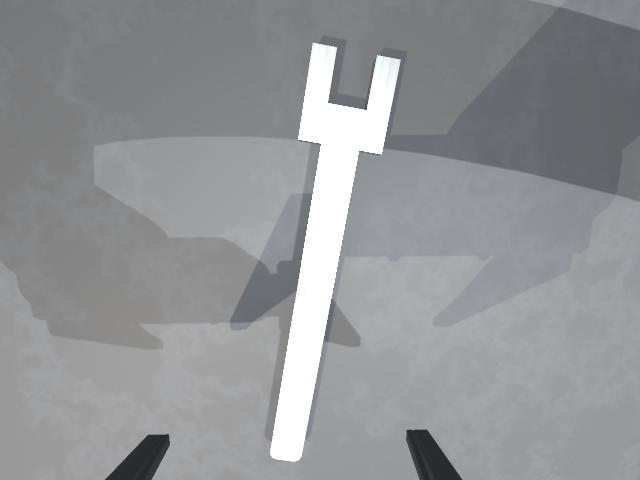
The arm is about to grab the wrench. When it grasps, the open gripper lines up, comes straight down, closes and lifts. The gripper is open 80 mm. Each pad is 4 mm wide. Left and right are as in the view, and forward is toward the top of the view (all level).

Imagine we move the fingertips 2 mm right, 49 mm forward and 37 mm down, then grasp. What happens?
It's held firmly, and lifts cleanly.
